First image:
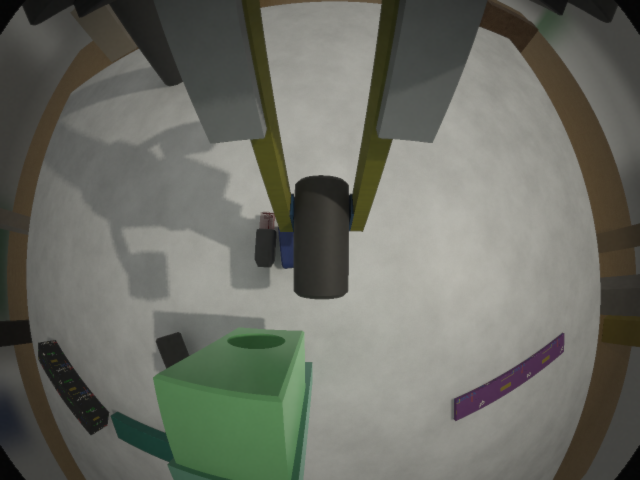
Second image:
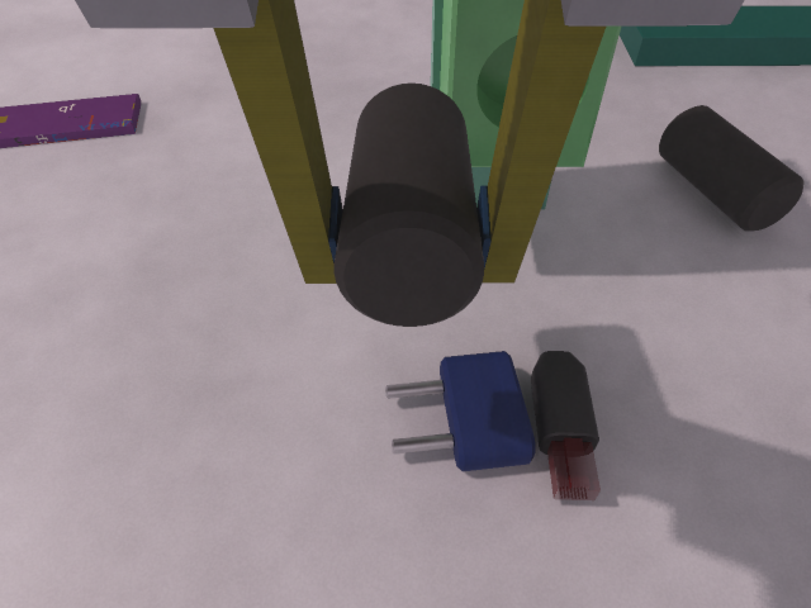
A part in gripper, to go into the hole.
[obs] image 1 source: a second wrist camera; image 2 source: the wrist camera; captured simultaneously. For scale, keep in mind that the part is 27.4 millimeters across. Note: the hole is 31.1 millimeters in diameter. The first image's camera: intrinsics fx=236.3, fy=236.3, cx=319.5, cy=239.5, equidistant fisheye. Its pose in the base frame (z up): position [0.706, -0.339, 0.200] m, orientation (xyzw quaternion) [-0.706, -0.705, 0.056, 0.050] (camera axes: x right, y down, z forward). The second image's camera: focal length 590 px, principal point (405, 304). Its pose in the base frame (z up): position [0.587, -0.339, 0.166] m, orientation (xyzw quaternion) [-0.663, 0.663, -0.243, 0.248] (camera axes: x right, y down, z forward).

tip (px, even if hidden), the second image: (411, 133)
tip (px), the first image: (320, 294)
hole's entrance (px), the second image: (532, 85)
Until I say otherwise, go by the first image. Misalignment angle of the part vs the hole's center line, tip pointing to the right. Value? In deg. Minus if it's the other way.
0
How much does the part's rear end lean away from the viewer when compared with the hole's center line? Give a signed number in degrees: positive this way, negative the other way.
-7
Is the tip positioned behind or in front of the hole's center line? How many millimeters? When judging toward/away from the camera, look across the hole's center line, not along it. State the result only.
in front, 6 mm
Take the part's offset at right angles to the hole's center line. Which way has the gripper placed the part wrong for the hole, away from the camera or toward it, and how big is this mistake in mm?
Toward the camera, 6 mm.
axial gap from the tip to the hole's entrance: 26 mm
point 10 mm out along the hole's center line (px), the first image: (255, 322)
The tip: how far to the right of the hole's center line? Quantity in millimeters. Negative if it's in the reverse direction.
33
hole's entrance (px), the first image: (256, 340)
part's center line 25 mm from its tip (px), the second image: (410, 187)
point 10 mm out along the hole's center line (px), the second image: (537, 104)
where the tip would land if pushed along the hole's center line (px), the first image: (320, 343)
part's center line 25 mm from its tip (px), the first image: (321, 244)
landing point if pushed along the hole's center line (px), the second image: (411, 81)
